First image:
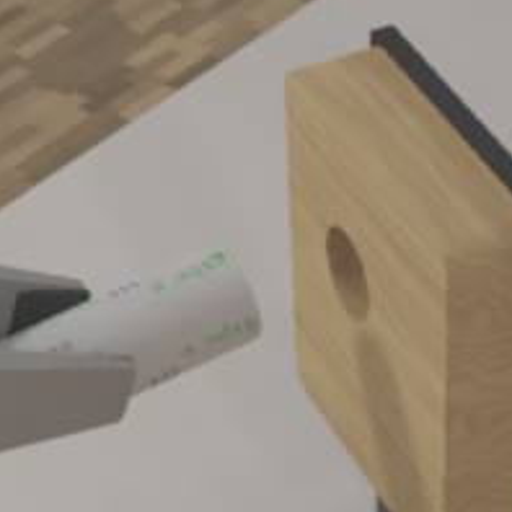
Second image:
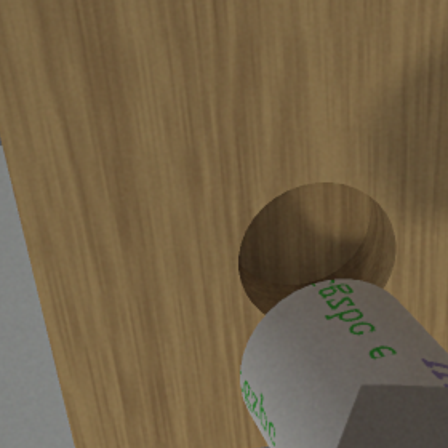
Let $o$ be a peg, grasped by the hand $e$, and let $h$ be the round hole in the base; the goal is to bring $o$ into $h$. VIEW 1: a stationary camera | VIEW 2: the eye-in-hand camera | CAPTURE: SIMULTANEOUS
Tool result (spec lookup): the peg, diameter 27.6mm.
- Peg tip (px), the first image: (236, 291)
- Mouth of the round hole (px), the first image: (347, 274)
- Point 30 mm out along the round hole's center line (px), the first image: (246, 306)
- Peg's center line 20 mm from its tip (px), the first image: (170, 321)
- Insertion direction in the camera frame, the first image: [0.91, -0.31, 0.29]
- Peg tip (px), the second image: (331, 366)
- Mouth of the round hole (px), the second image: (319, 258)
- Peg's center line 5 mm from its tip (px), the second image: (343, 382)
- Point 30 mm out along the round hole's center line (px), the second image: (367, 351)
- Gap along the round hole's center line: 33 mm
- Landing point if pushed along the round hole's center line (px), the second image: (282, 261)
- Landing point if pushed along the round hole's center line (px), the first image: (347, 257)

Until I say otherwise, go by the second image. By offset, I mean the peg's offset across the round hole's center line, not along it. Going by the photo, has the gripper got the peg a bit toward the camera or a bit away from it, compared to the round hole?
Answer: A bit toward the camera, 3 mm.

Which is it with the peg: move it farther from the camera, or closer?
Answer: Move it farther from the camera, 3 mm.

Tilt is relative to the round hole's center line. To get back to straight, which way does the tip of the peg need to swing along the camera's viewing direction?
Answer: Toward the camera

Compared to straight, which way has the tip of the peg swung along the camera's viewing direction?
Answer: Away from the camera

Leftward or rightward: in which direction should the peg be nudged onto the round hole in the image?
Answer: Rightward

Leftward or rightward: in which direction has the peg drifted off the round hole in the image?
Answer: Leftward

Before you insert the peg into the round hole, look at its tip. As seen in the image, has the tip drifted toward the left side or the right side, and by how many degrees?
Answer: The left side, 7 degrees

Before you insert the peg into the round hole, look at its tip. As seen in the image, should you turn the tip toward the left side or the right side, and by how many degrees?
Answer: The right side, 7 degrees
